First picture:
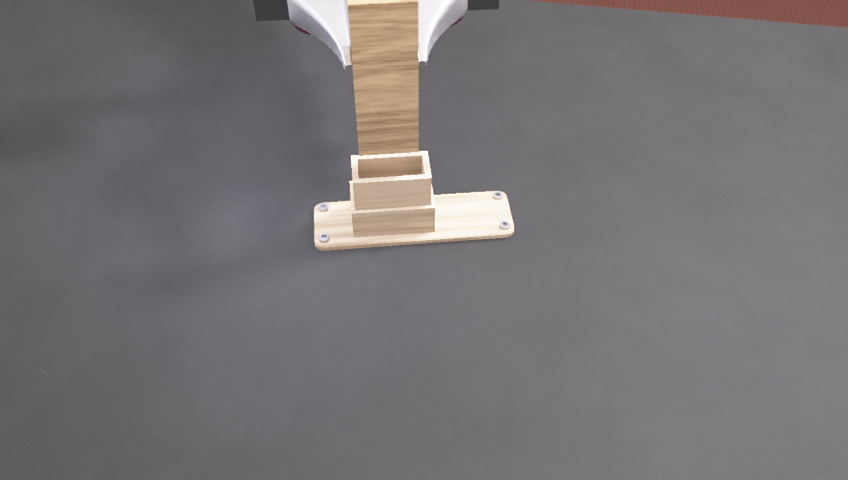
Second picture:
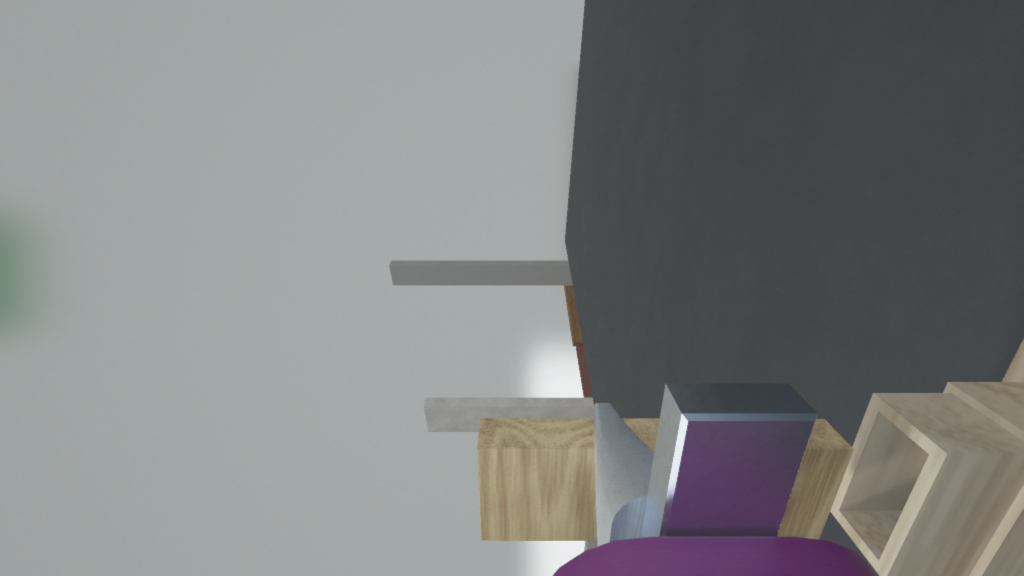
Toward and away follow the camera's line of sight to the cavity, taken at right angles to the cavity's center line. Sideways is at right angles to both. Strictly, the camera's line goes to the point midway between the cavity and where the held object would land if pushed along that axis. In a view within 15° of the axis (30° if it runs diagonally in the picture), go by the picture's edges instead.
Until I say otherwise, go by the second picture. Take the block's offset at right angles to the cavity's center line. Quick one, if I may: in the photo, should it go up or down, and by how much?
Down, 1.1 mm
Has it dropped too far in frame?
No
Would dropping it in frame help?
Yes
